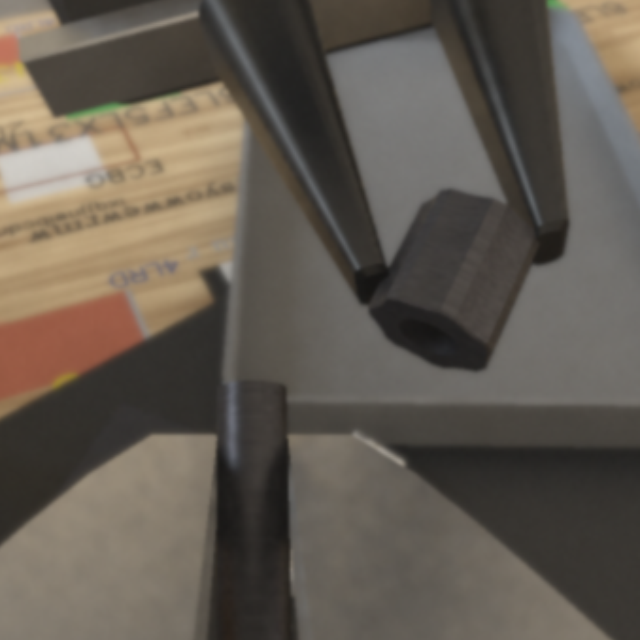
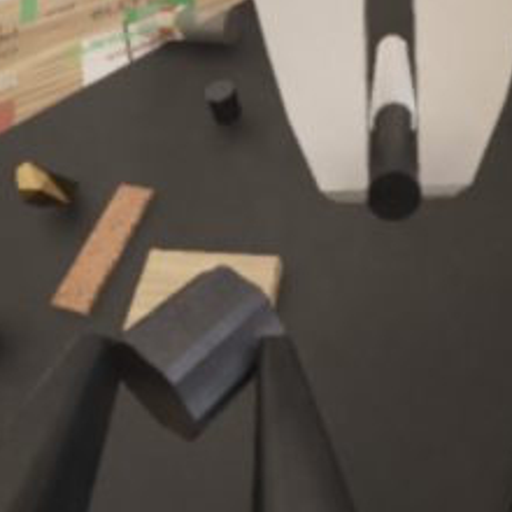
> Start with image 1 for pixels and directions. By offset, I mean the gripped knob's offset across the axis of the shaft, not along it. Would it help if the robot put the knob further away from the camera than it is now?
No
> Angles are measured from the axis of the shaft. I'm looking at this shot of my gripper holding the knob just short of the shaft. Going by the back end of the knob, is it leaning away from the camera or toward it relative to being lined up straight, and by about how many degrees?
Away from the camera, 8°
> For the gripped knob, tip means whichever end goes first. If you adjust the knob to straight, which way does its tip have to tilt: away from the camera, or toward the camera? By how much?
Away from the camera, 8 degrees
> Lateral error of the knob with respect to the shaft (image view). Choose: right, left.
Right
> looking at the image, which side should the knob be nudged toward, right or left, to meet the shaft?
left
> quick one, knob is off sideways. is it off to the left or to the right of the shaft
to the right
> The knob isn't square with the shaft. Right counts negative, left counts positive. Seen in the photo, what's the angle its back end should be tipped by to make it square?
28°
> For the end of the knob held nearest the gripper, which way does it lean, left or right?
right
